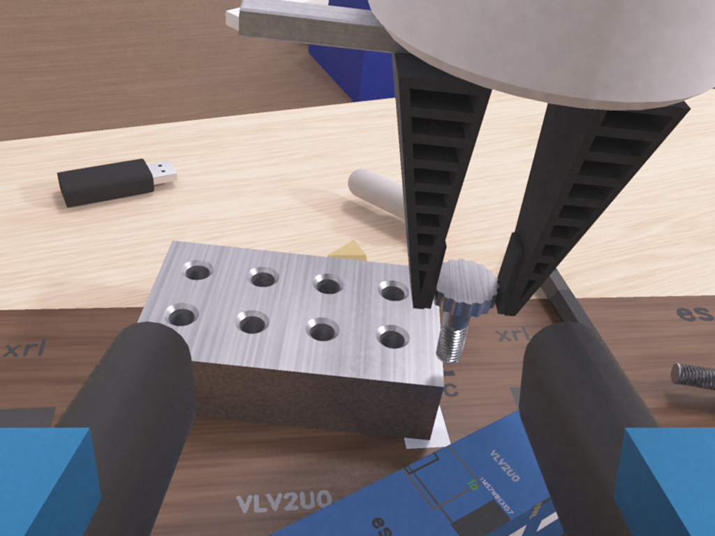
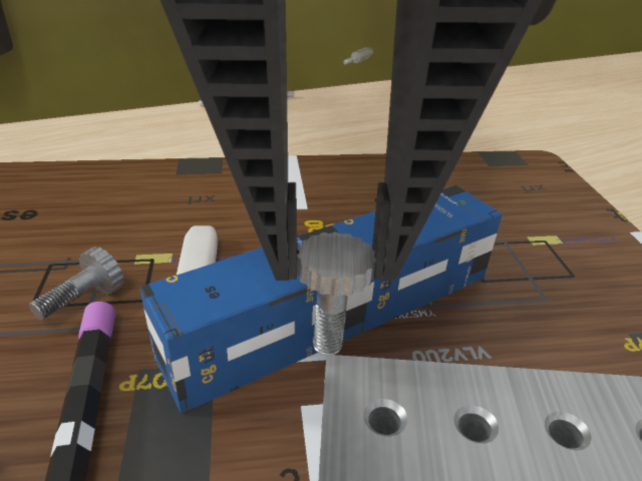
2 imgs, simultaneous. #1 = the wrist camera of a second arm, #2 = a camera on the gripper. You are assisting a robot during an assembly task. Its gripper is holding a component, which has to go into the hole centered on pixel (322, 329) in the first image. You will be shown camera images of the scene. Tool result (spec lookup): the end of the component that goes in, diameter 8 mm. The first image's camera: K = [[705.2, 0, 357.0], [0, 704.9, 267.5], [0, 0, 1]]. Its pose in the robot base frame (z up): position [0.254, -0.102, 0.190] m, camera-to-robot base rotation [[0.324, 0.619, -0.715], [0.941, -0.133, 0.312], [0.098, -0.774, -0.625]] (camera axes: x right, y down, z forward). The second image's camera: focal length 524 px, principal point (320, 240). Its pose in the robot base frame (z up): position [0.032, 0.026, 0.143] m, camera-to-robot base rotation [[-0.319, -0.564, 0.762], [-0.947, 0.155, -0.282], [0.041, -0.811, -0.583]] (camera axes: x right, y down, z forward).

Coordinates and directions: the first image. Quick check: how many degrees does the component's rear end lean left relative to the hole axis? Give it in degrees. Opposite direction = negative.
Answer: +1.1
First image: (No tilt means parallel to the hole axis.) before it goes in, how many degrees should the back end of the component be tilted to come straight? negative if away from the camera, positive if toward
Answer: -1.8°
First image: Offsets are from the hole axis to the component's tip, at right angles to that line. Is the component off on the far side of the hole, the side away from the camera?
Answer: No
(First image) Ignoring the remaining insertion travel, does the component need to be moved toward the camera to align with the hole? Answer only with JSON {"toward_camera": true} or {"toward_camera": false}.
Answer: {"toward_camera": false}
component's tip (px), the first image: (448, 354)
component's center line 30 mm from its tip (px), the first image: (464, 282)
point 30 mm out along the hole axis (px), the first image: (329, 258)
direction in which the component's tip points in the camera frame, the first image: [-0.07, 0.76, 0.65]
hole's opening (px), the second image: (476, 423)
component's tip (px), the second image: (327, 345)
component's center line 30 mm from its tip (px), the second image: (336, 256)
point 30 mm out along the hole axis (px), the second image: (504, 342)
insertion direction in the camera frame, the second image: [-0.04, 0.81, 0.58]
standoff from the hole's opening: 9.1 mm
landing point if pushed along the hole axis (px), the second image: (325, 367)
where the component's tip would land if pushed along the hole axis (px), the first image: (443, 374)
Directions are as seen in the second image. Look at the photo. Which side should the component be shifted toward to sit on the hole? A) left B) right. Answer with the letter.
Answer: B
